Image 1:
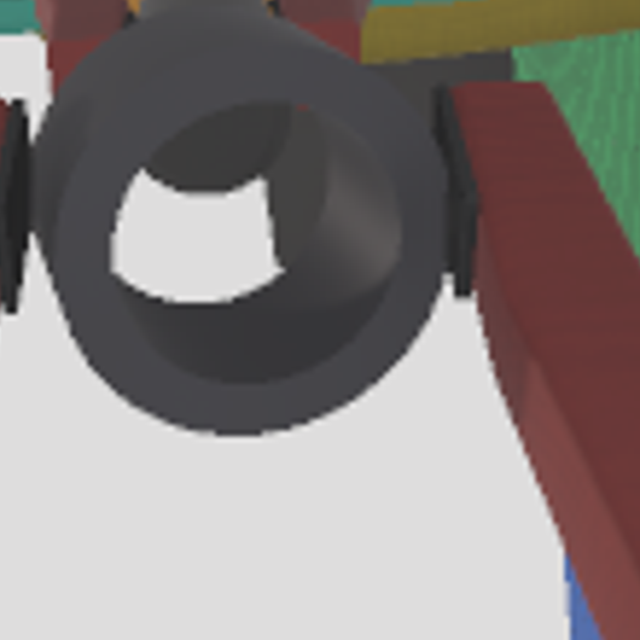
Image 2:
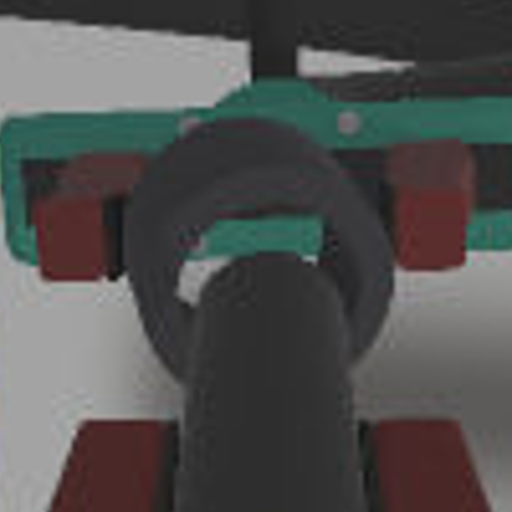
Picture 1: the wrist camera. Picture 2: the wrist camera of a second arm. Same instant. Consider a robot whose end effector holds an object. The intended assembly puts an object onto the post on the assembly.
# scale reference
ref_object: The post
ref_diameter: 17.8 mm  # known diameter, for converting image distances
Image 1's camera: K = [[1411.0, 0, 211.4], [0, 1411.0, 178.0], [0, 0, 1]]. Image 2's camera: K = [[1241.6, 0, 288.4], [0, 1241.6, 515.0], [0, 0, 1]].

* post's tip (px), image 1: (205, 118)
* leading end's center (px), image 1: (206, 182)
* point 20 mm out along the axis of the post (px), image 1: (206, 177)
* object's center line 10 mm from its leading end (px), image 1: (232, 213)
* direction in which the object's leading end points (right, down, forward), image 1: [-0.23, -0.27, 0.93]
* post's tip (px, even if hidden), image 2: (269, 313)
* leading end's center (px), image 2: (270, 294)
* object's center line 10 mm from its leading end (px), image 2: (253, 262)
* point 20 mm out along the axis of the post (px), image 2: (269, 245)
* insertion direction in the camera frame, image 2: [0.01, 0.58, -0.81]
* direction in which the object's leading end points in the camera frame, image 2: [0.24, 0.57, -0.79]
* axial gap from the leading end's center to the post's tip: 11.7 mm
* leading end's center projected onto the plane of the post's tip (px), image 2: (270, 336)
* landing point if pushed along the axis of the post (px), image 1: (205, 147)
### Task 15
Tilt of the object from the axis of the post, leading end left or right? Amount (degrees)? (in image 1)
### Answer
13° left
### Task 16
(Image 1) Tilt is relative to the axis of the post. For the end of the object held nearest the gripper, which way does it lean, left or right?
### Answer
right
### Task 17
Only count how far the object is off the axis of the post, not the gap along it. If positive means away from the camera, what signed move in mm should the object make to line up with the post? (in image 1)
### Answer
-3.0 mm
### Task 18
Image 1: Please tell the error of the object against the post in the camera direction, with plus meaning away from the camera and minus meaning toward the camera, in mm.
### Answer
+3.0 mm
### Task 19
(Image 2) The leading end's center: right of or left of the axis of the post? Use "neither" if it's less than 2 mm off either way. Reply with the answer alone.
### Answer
neither
